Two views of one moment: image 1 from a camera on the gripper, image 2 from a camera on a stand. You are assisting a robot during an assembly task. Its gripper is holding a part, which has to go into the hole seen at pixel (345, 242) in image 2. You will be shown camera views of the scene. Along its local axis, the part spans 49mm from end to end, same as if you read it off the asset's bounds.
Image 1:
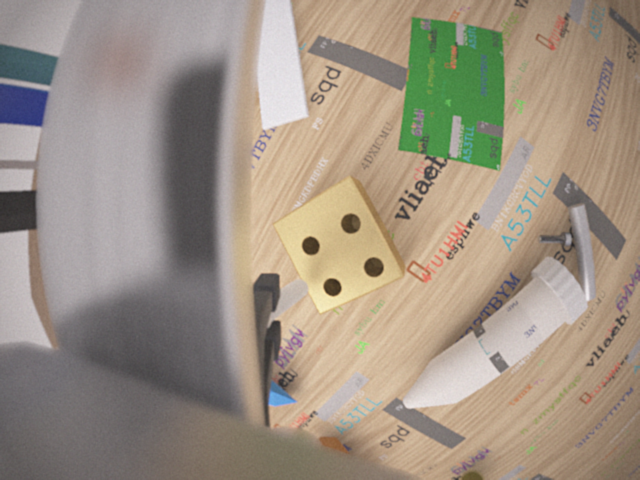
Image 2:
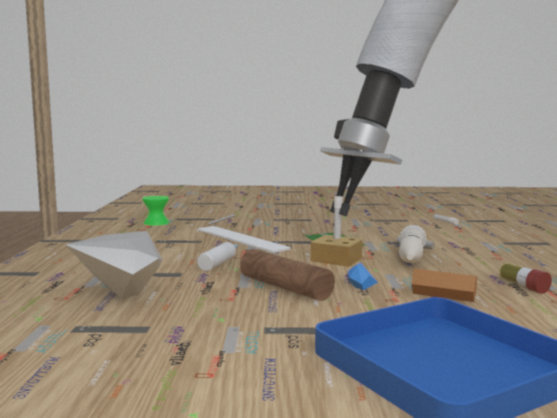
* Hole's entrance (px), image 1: (332, 287)
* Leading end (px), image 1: (300, 287)
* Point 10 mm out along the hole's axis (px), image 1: (325, 293)
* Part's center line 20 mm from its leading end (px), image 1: (280, 301)
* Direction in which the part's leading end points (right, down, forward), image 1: [0.31, -0.10, 0.94]
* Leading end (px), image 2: (337, 238)
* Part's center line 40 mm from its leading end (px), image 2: (338, 204)
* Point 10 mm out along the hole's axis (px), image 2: (345, 234)
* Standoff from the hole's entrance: 7.2 mm
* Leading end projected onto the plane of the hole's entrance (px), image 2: (336, 244)
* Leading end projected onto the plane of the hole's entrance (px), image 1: (306, 283)
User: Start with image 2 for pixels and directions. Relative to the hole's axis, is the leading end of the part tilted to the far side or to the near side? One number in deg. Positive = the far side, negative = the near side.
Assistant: -1
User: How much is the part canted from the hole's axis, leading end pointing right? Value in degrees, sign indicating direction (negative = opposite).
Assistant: -1
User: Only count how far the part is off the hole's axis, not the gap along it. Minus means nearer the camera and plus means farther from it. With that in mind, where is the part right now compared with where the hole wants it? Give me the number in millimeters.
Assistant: -7.3 mm
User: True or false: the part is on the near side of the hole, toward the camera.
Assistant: True
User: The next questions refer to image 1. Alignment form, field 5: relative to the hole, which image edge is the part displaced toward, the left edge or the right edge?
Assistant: Left edge
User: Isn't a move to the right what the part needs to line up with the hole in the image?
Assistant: Yes
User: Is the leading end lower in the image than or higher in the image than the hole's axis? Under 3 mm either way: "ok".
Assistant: ok
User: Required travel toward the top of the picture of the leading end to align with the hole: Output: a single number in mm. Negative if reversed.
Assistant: -0.7
